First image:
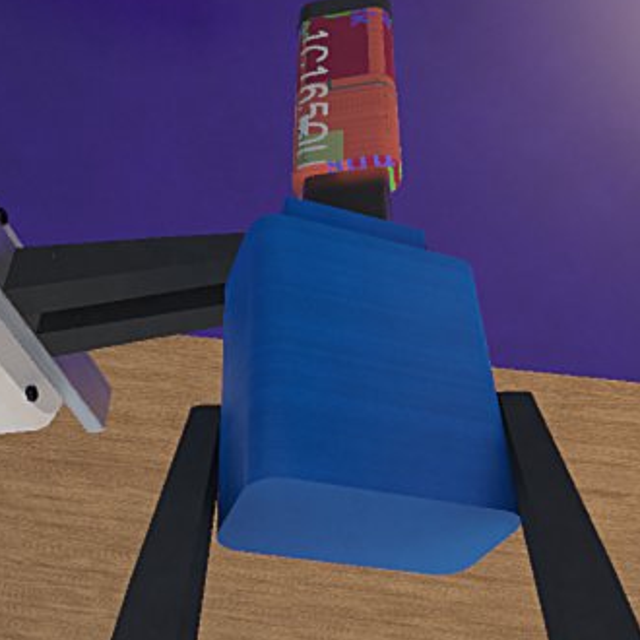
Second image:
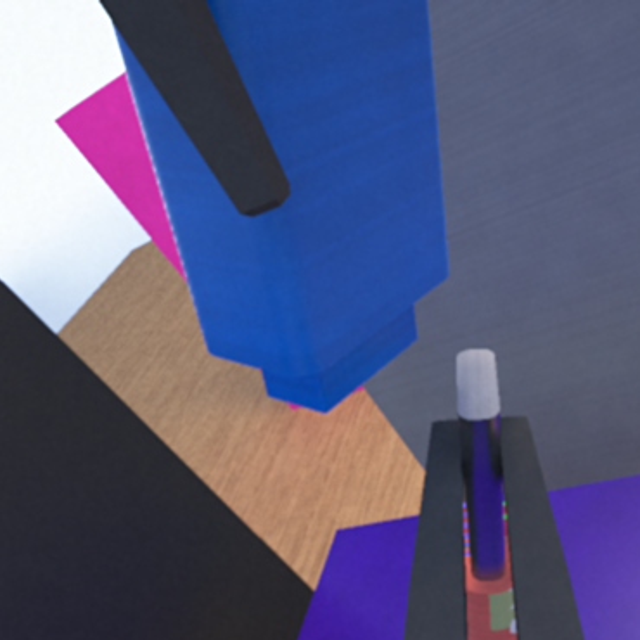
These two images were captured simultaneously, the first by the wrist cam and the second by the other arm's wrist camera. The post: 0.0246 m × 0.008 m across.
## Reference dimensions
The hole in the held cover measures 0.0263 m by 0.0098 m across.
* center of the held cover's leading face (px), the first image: (344, 238)
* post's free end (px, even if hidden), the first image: (348, 305)
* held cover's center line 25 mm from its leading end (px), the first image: (351, 324)
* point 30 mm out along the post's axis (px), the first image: (349, 404)
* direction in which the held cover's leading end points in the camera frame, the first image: [-0.02, -0.82, 0.57]
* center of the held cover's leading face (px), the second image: (345, 366)
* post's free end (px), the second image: (476, 381)
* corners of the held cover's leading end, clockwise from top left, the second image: (265, 396), (362, 325), (419, 338), (326, 415)
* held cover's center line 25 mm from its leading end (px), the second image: (325, 250)
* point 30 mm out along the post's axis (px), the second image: (468, 241)
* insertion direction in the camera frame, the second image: [0.10, 0.80, 0.60]
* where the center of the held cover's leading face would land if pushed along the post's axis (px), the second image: (348, 381)
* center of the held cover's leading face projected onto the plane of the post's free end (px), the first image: (344, 226)

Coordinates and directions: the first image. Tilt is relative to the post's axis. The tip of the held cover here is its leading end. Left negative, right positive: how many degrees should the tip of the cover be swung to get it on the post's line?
3°

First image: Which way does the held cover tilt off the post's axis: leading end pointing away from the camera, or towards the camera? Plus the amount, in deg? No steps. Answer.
0°

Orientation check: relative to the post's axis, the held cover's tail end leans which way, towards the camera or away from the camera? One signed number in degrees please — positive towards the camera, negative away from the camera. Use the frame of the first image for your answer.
0

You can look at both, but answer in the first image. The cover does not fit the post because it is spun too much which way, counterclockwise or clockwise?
clockwise

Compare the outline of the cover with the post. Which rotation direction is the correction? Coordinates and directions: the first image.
Counterclockwise

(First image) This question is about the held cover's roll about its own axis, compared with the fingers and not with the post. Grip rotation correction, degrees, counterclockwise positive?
+24°

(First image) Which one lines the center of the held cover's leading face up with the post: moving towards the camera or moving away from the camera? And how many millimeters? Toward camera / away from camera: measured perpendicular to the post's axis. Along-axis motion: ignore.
27 mm away

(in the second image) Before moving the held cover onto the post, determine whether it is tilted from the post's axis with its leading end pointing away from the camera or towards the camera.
towards

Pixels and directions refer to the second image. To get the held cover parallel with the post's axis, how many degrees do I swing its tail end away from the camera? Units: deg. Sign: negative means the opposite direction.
-3
